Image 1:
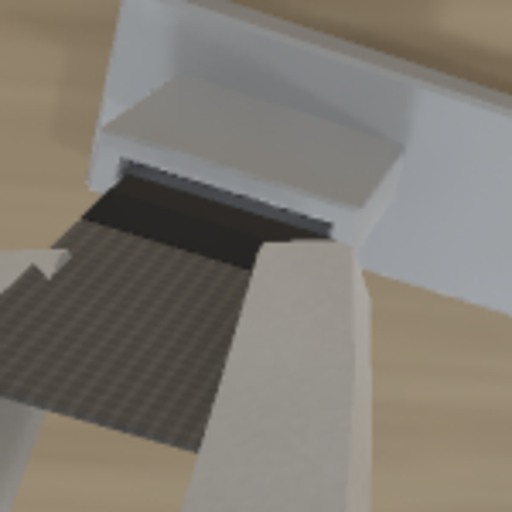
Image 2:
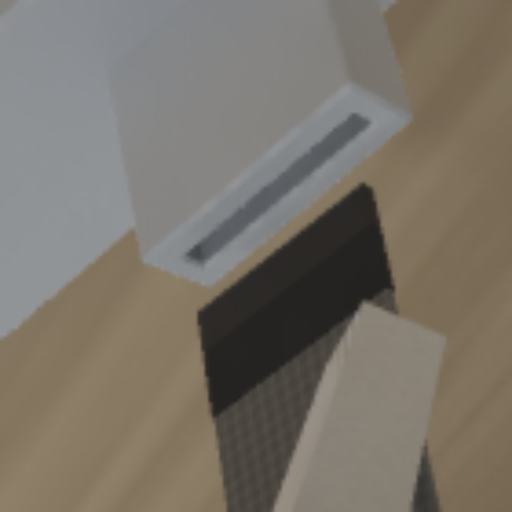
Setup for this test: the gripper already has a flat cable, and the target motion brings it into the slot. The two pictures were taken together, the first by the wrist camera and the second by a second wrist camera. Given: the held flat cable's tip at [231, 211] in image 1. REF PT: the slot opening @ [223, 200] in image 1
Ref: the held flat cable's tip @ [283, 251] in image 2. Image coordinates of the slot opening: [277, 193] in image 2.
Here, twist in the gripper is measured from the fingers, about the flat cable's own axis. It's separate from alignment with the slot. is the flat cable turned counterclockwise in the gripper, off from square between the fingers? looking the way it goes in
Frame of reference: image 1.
no
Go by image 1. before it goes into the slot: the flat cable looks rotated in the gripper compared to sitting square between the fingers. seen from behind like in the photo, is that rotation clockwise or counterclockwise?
clockwise
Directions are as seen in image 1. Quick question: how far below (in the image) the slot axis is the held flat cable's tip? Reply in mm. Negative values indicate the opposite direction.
-0.4
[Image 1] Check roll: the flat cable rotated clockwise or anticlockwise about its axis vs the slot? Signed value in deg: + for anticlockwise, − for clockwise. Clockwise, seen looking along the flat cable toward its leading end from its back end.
-1
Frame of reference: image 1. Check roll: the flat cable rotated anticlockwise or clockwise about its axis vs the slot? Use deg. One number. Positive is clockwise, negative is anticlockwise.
1
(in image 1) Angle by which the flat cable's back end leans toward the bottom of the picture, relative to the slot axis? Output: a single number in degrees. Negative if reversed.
3
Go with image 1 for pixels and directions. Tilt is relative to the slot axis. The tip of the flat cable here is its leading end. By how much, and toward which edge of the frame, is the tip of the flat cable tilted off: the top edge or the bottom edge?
3° toward the top edge
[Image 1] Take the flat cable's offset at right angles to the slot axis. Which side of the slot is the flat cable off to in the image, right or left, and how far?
Right, 2.0 mm
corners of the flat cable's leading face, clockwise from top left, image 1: [126, 172], [336, 238], [333, 248], [124, 183]
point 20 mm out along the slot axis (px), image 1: [141, 282]
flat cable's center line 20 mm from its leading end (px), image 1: [149, 309]
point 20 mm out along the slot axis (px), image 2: [330, 406]
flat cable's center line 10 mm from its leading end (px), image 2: [301, 356]
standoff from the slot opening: 4.0 mm
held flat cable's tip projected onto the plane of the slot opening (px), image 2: [273, 210]
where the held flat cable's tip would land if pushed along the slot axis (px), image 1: [245, 196]
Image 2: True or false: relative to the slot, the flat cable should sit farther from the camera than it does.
False
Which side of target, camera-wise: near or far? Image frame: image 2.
Far.
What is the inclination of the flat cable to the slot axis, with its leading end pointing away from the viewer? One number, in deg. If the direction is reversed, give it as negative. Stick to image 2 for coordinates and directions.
1
